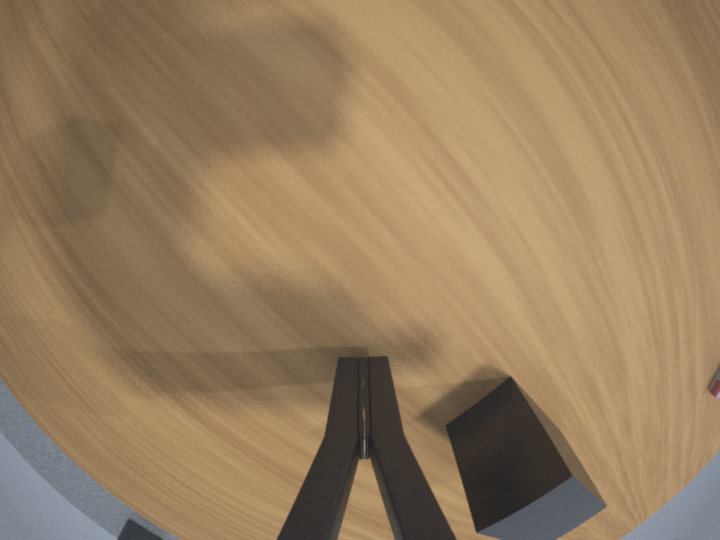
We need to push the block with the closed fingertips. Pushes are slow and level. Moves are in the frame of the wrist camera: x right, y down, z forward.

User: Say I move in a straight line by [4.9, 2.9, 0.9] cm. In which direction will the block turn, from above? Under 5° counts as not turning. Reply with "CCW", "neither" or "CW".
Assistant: neither

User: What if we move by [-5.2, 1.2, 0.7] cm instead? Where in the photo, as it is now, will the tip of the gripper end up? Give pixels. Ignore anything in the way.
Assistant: [226, 387]
